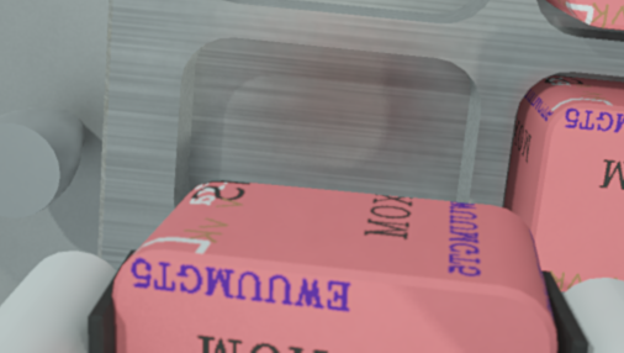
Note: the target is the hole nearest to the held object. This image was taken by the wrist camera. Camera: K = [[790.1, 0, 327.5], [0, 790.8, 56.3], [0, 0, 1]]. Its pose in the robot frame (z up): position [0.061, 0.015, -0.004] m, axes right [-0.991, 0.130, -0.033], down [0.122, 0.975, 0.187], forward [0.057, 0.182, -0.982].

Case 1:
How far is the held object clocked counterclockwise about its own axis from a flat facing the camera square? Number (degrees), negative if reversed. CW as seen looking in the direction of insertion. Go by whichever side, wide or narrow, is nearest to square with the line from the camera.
11.1
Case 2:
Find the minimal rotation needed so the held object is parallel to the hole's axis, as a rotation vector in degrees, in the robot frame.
[-1, -7, 0]
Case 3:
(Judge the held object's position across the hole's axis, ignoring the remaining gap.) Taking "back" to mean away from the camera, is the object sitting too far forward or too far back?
too far back
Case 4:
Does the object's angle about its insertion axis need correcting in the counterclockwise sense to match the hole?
No.
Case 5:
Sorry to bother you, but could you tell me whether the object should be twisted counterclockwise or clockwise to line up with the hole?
Clockwise
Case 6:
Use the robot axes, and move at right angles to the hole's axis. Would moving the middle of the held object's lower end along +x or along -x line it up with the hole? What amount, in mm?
3.6 mm +x
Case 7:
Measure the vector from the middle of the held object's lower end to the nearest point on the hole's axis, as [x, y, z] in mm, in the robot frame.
[3.6, -9.7, 0.0]
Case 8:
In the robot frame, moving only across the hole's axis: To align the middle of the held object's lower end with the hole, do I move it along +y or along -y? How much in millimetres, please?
9.7 mm -y
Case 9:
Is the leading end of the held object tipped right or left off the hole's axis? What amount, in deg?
7.1° right
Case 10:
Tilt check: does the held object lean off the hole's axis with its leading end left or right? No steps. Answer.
Right
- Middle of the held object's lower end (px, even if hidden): (349,307)
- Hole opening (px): (324,156)
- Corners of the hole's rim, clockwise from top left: (183,32), (487,63), (458,274), (170,244)
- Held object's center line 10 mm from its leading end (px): (338,347)
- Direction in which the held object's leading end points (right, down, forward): [0.16, -0.19, 0.97]
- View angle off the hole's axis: 18.1°
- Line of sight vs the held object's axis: 29.4°
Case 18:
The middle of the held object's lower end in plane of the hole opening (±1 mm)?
No
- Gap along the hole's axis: 39.1 mm
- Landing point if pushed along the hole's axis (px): (350,203)
